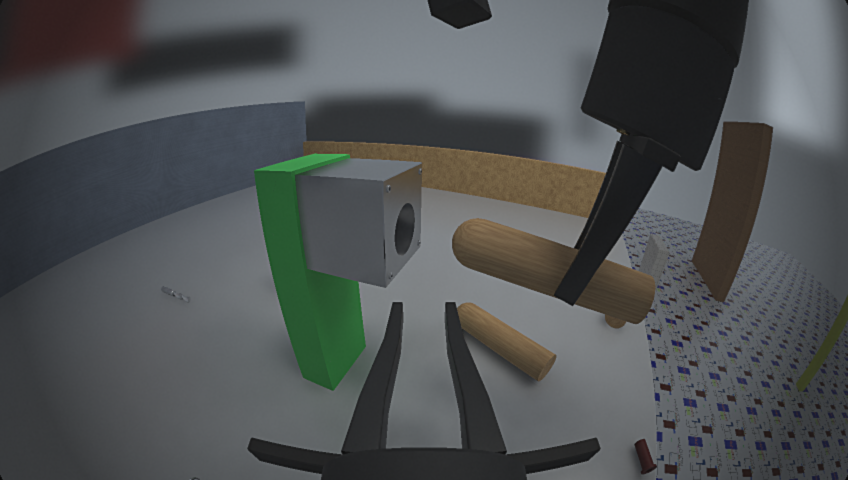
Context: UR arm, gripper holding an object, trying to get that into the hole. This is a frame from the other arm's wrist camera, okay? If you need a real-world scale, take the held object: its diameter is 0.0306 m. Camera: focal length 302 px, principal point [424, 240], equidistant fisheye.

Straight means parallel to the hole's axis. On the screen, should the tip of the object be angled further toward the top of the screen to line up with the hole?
No
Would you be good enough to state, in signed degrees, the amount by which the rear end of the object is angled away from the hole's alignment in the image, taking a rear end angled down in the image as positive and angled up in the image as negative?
+9°
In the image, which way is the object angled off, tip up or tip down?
Tip up
